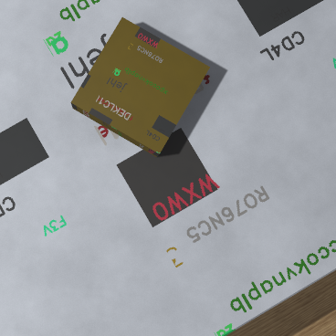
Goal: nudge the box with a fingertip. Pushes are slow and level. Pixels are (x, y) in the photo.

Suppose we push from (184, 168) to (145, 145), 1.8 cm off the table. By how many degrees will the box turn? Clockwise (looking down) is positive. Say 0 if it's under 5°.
16
